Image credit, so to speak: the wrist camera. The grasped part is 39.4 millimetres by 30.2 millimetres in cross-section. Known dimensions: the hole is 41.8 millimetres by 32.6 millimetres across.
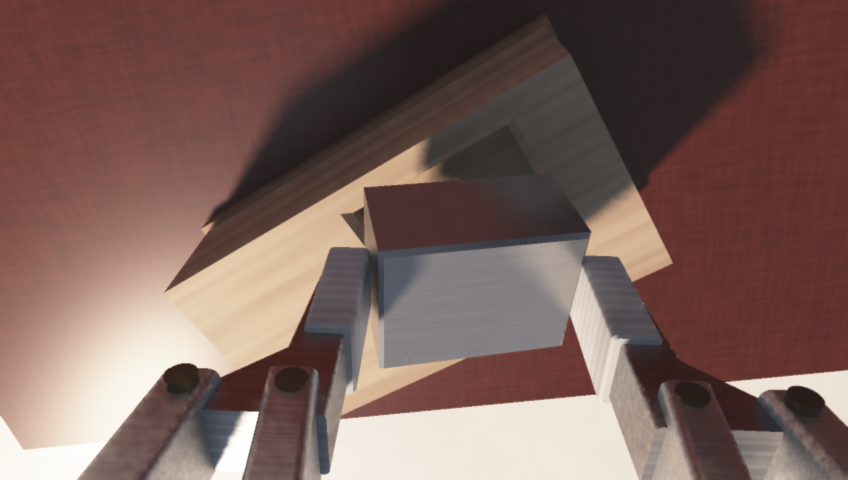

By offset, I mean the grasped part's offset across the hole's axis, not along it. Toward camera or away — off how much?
3 mm toward the camera.
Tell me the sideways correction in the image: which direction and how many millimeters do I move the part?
Right, 2 mm
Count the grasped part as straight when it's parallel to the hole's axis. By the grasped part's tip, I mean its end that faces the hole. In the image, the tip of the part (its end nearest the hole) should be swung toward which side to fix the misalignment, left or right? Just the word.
right
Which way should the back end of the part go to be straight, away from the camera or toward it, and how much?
Toward the camera, 10 degrees.
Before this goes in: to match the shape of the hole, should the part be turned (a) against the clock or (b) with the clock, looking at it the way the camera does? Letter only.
a
